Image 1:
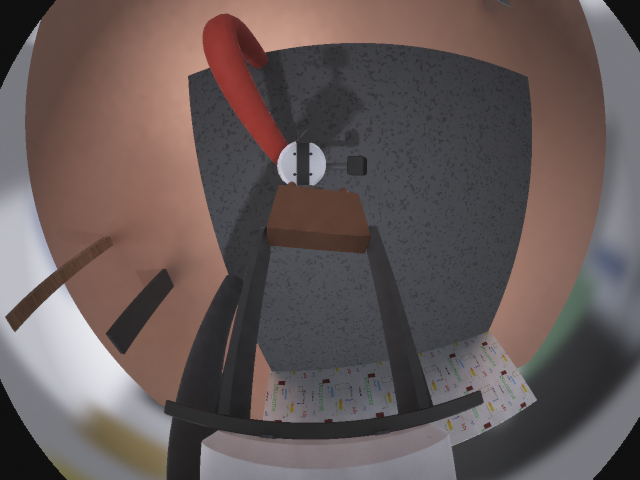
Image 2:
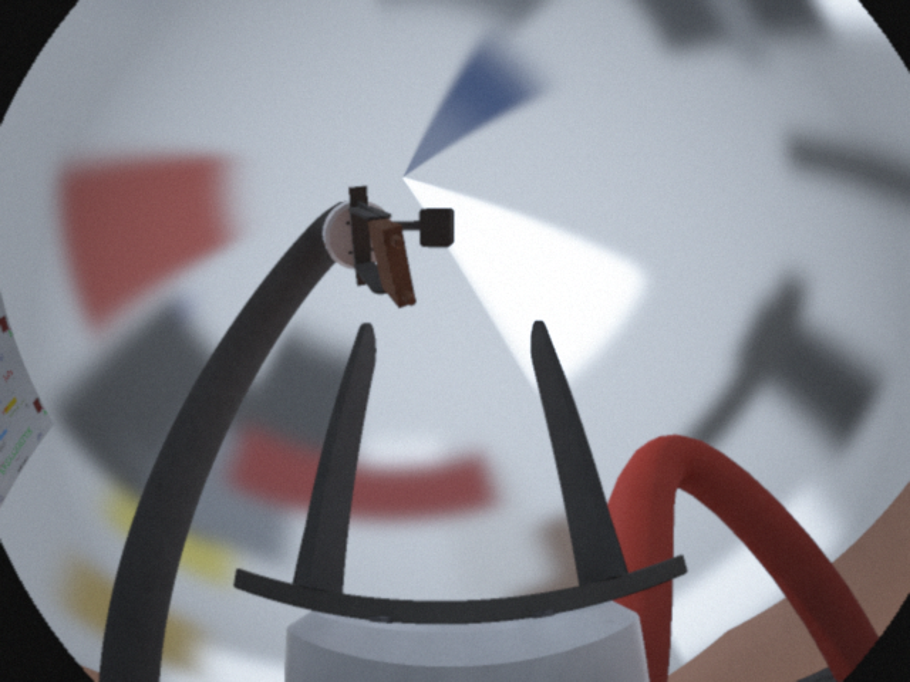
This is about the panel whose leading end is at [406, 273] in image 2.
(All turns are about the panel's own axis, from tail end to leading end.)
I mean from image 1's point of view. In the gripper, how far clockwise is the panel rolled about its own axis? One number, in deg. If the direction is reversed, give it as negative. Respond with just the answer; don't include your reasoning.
8

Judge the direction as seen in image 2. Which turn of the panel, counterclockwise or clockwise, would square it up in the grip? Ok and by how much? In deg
8° clockwise

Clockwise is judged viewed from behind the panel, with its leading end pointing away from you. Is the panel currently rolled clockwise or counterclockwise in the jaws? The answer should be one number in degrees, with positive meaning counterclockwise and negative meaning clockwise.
-8

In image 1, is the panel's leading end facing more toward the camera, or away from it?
away
